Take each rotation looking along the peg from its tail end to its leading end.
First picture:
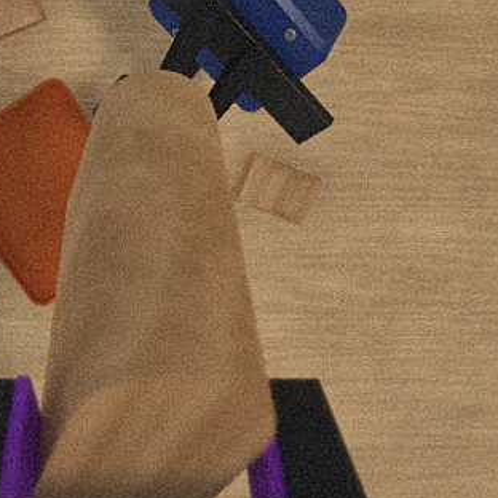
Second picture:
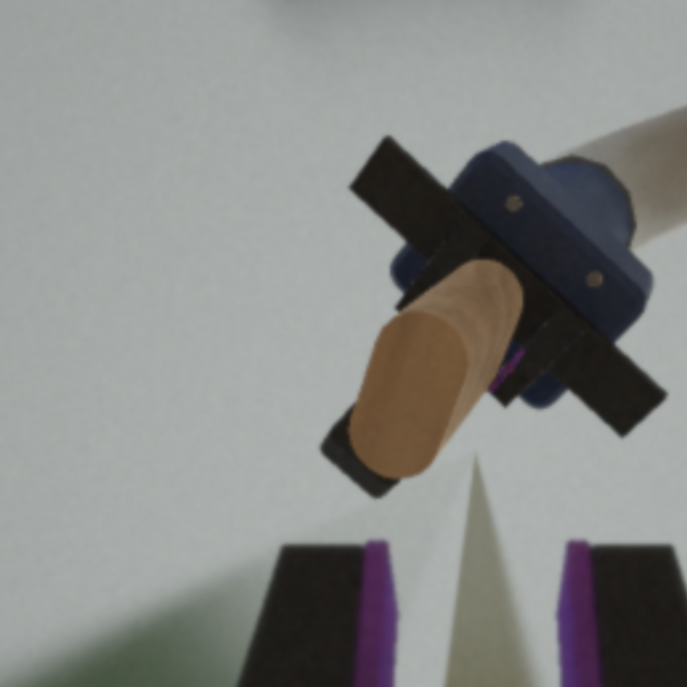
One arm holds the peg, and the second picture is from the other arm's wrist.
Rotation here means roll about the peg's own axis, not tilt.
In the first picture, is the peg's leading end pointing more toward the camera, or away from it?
away
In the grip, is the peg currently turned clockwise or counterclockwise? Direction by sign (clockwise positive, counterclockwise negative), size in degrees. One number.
20
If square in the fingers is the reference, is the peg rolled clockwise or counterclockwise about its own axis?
clockwise
